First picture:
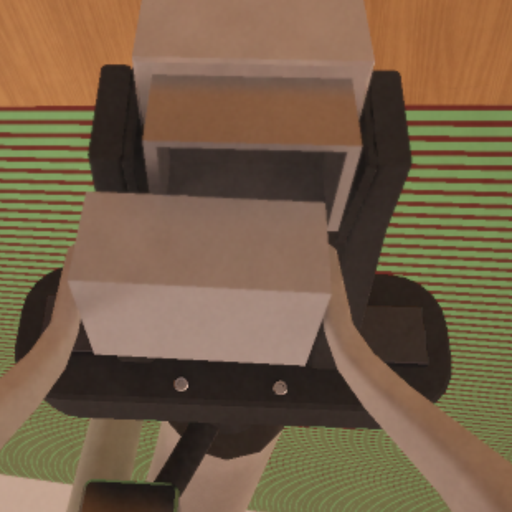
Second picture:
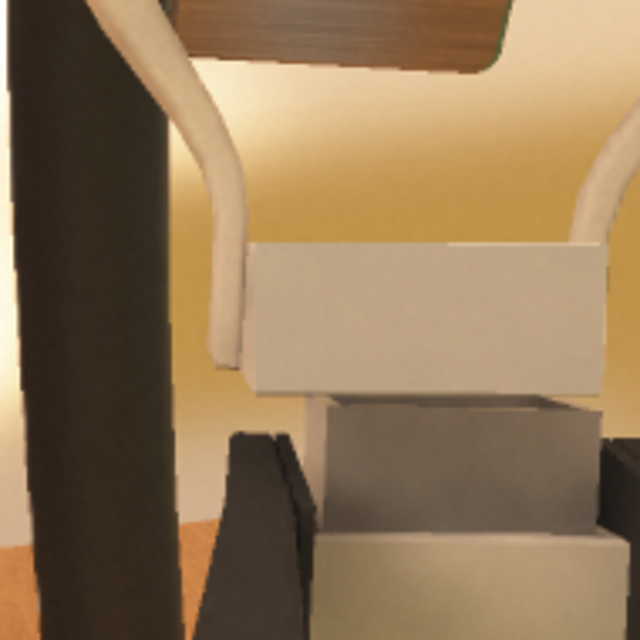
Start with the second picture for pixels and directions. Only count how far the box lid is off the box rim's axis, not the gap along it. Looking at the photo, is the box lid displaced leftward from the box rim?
Yes
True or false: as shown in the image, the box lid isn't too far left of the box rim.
False
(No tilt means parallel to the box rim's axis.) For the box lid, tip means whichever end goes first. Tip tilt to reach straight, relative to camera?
1.5° toward the camera.
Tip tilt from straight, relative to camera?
1.5° away from the camera.
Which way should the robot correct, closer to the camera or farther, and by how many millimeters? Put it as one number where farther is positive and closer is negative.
+12.4 mm
